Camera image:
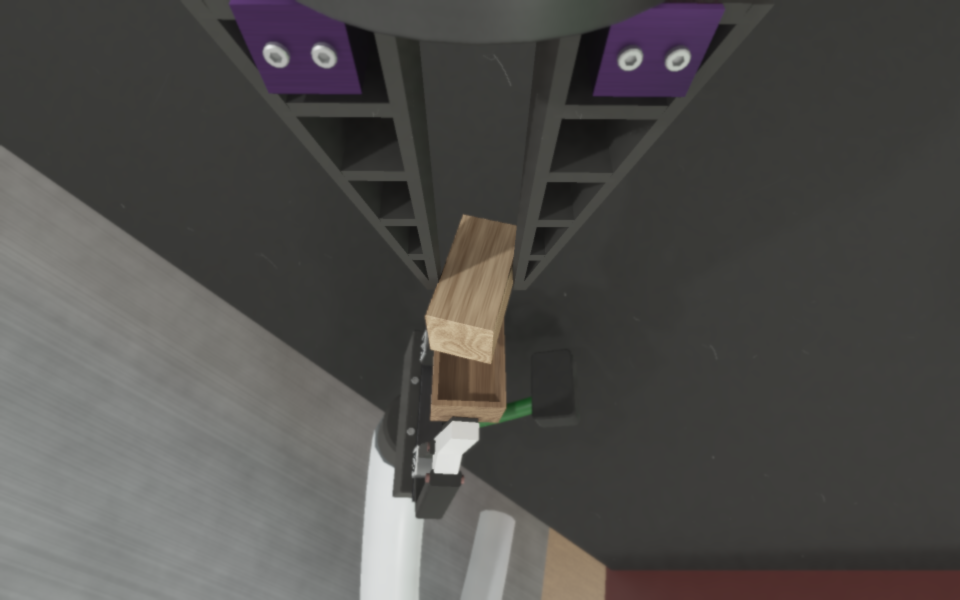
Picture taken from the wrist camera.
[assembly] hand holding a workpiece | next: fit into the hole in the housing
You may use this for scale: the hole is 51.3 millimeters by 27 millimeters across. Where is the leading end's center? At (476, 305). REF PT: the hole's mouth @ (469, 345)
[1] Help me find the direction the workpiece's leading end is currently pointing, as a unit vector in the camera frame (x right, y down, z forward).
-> [-0.01, 0.53, 0.85]

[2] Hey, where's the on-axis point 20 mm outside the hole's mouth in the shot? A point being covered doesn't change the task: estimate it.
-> (474, 326)

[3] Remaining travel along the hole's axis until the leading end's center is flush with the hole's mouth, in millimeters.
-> 24 mm

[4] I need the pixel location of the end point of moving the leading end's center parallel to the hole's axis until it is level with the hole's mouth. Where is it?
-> (471, 330)

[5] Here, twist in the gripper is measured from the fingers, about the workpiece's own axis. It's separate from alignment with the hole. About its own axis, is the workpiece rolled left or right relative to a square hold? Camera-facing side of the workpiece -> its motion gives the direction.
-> left

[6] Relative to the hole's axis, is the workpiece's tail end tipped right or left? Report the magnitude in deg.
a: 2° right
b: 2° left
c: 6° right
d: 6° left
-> d

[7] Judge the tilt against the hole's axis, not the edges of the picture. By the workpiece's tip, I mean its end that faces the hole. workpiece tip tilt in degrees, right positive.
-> 6

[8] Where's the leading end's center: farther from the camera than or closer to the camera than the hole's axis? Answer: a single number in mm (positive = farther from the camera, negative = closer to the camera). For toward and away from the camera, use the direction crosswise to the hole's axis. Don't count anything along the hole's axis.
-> 7

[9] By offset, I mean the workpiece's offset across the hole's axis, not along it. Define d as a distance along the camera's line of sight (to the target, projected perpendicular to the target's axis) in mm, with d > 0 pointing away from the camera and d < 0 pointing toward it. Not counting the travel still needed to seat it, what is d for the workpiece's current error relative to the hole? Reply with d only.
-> 7

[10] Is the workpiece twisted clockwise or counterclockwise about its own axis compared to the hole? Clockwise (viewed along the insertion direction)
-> clockwise

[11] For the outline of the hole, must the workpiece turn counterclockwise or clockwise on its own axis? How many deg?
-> counterclockwise, 15°

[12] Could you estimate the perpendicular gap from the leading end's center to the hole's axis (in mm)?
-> 8 mm
